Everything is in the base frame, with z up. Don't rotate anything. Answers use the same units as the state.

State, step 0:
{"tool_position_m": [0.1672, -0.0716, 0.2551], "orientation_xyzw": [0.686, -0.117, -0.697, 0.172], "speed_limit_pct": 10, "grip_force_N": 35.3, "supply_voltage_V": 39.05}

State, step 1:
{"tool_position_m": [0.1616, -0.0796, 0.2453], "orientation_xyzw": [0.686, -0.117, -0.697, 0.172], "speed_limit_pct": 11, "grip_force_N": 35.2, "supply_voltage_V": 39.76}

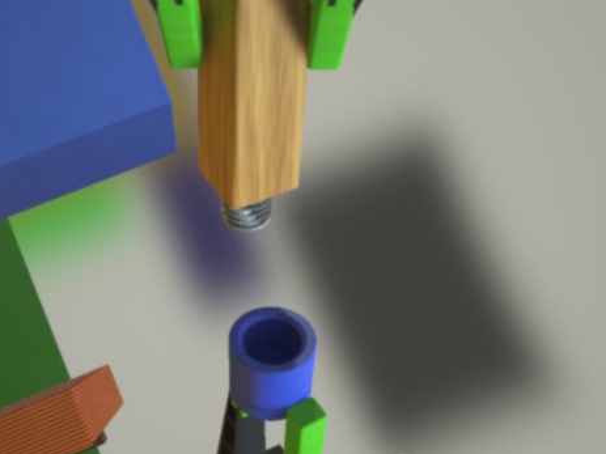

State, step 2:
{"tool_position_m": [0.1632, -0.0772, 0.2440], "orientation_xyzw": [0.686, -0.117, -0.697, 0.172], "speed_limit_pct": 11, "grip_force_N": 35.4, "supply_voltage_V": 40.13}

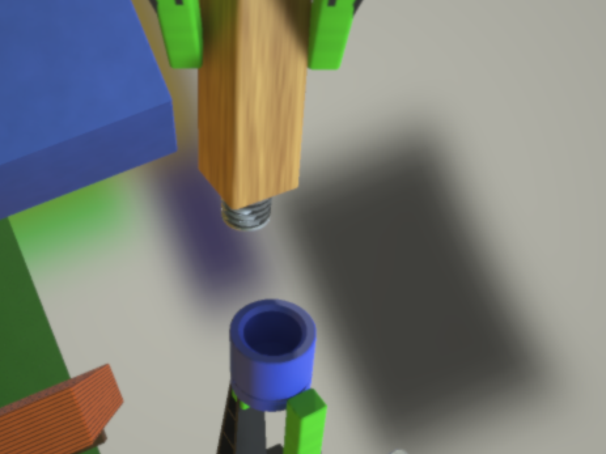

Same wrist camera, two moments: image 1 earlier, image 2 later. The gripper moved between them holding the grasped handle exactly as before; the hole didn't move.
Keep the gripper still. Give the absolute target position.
[0.1632, -0.0772, 0.2440]
